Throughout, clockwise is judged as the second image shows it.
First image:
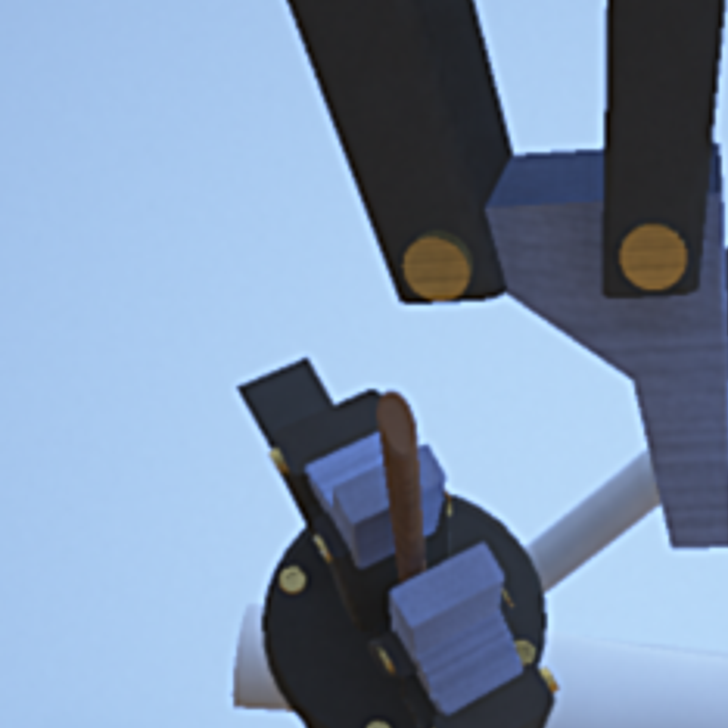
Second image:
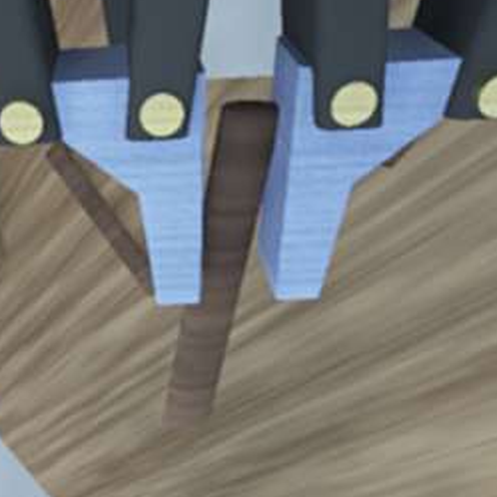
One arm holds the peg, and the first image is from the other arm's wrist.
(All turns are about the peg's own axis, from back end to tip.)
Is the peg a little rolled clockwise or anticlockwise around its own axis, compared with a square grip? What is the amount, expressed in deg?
17° anticlockwise

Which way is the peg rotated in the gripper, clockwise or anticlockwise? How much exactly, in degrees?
17° anticlockwise
